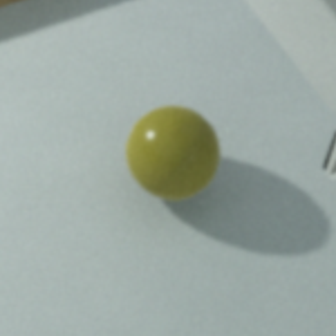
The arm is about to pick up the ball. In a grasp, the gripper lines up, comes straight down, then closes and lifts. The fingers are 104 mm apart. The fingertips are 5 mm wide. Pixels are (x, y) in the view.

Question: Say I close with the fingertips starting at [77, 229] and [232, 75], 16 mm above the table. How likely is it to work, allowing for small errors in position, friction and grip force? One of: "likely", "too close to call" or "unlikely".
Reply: likely
